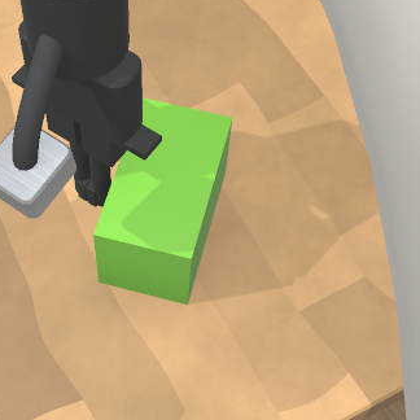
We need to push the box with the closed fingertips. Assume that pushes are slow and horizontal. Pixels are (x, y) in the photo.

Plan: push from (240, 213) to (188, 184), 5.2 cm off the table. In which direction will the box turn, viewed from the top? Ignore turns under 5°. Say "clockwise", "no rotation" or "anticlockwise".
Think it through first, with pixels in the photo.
In the photo, it goes mostly left.
The center of mass is at (164, 200). Projected to the push's height, it's at (165, 187).
The push's line passes above the center of mass.
Pushing left, above the center of mass, turns it counterclockwise.
Answer: anticlockwise
